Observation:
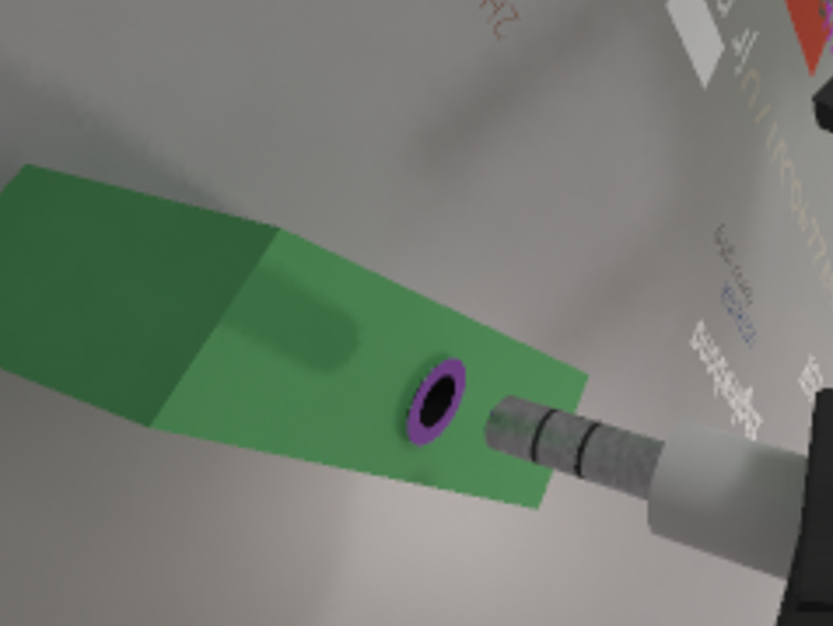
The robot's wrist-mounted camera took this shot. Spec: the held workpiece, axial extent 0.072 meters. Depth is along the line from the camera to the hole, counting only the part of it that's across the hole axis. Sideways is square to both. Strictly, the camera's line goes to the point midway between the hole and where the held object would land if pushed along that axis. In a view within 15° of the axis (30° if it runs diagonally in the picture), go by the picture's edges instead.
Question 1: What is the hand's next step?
It's lined up and straight, so push it straight in.
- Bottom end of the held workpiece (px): [496, 419]
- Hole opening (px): [437, 400]
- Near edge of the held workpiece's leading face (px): [488, 417]
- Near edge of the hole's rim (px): [425, 396]
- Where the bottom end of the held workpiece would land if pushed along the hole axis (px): [438, 400]
